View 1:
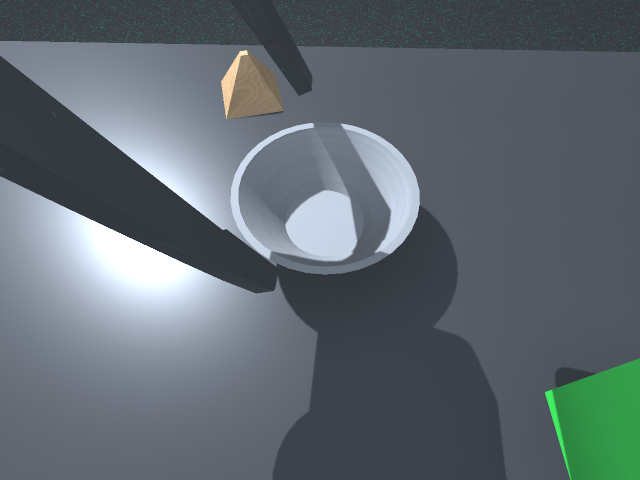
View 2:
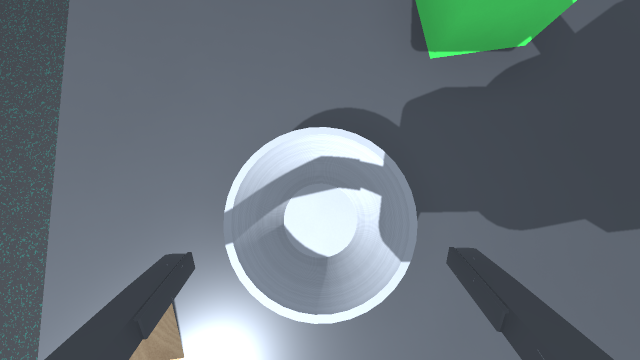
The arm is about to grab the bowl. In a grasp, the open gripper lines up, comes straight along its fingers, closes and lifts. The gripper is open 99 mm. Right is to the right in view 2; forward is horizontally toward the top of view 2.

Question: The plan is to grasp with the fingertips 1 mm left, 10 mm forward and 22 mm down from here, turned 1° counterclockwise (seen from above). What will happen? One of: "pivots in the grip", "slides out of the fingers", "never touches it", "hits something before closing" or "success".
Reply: success
